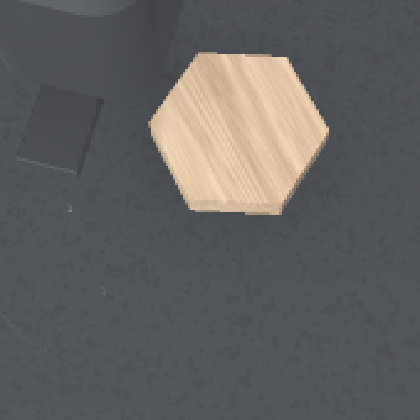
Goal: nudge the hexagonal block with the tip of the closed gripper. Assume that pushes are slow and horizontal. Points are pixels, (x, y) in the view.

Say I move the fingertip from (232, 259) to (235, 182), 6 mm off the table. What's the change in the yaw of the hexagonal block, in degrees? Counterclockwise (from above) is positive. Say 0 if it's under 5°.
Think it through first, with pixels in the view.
In the view, it goes mostly up.
The center of mass is at (238, 133).
The push's line passes through the center of mass.
Pushing up, through the center of mass, slides it with almost no turn.
Answer: 0
